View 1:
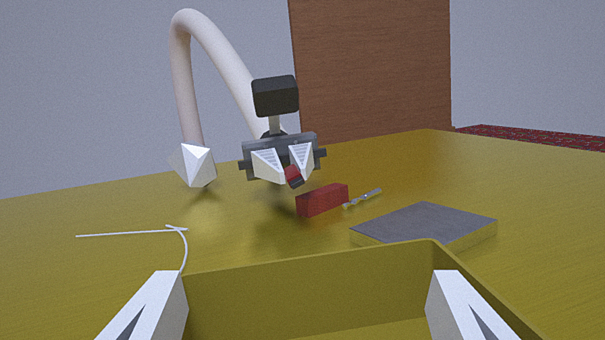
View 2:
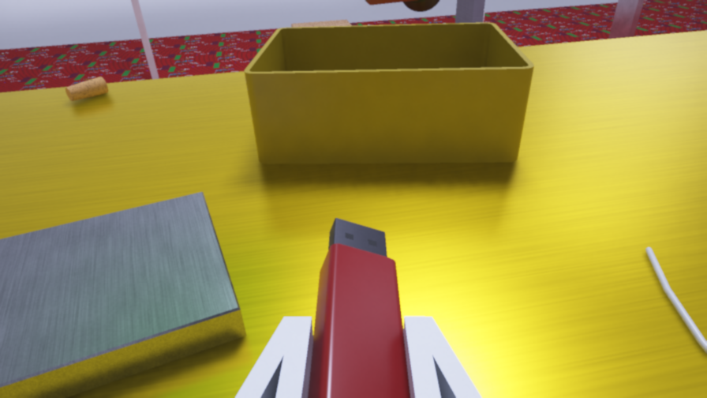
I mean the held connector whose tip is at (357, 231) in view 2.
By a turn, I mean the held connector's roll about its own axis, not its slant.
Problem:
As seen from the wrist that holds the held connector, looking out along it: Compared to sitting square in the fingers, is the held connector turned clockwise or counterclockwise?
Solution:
clockwise
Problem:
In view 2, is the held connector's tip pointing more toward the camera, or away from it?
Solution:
away
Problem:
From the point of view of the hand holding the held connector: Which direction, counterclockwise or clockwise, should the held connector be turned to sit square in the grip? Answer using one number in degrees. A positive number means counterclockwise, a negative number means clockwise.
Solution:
19.8
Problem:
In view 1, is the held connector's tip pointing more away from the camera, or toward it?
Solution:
toward
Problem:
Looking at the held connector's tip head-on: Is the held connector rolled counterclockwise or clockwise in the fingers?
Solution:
counterclockwise
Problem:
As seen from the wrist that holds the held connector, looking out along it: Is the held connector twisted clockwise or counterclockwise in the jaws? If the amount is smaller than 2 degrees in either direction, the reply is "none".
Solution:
clockwise
